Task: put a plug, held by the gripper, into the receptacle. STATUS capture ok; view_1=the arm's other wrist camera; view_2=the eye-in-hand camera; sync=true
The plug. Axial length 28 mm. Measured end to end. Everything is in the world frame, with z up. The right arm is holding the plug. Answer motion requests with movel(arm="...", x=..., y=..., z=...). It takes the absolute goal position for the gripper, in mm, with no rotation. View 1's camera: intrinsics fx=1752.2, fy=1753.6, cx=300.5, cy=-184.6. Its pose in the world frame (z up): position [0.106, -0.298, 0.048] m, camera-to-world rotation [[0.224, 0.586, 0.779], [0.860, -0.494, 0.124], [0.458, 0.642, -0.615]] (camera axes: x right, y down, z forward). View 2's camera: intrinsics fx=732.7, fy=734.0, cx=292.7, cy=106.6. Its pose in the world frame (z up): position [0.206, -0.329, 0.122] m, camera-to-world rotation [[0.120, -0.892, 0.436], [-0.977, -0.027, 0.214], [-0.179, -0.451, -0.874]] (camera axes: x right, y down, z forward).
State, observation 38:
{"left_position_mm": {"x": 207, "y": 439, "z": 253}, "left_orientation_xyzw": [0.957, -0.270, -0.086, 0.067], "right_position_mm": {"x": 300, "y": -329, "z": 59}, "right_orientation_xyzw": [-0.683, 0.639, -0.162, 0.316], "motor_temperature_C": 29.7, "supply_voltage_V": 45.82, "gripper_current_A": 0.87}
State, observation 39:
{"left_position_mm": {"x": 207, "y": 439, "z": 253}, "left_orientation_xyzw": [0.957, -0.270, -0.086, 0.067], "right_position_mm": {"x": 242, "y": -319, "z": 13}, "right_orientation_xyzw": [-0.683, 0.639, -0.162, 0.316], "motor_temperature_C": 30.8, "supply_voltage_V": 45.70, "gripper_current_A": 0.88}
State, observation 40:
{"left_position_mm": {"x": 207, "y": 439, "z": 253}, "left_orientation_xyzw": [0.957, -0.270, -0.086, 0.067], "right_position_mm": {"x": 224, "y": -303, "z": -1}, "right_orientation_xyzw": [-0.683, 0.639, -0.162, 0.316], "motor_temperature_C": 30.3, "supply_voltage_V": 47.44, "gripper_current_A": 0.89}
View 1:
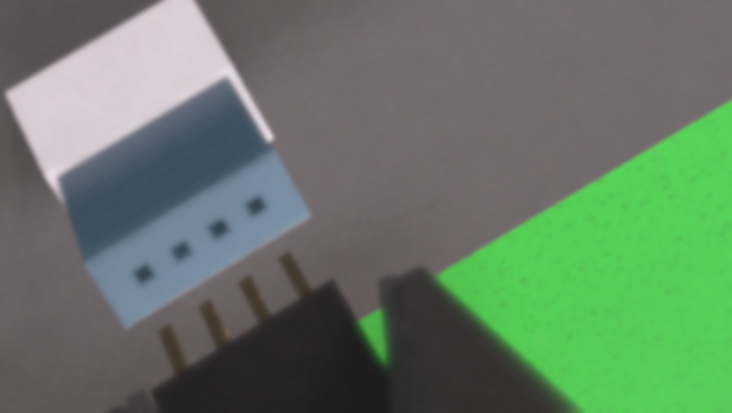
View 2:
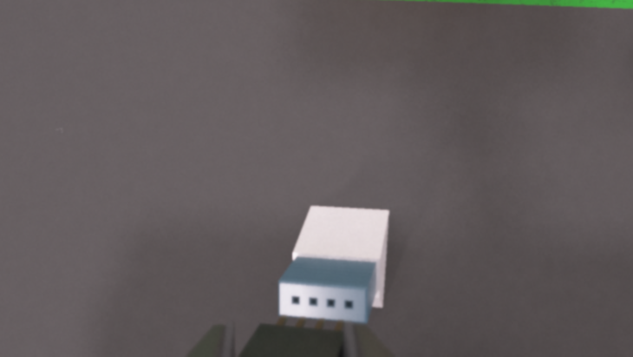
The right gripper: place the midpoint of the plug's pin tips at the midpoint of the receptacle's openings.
movel(arm="right", x=229, y=-303, z=-9)
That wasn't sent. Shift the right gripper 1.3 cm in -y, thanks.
movel(arm="right", x=224, y=-316, z=-1)
